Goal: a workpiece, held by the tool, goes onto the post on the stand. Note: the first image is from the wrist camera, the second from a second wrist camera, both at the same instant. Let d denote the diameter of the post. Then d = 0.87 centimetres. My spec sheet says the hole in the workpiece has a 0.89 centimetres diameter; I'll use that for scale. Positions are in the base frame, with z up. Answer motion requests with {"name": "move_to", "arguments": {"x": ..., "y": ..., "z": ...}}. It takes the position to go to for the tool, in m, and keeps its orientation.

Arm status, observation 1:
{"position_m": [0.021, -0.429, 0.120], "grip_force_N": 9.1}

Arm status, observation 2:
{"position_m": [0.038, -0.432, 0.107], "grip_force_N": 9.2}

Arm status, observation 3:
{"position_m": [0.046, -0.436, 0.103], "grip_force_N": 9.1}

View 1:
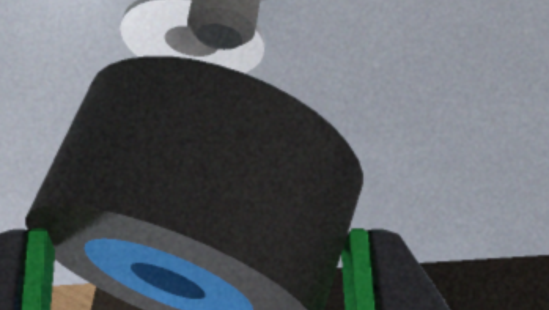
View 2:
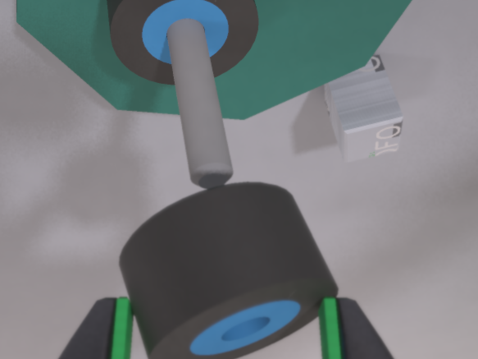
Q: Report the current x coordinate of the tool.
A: 0.046
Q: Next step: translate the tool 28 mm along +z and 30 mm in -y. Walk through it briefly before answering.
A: Now at [0.046, -0.436, 0.103]
Move by [0.000, -0.030, 0.028]
x: 0.046 + 0.000 = 0.046
y: -0.436 - 0.030 = -0.466
z: 0.103 + 0.028 = 0.131
Answer: {"name": "move_to", "arguments": {"x": 0.046, "y": -0.466, "z": 0.131}}
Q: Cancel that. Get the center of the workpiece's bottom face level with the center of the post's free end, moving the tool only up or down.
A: {"name": "move_to", "arguments": {"x": 0.046, "y": -0.436, "z": 0.090}}
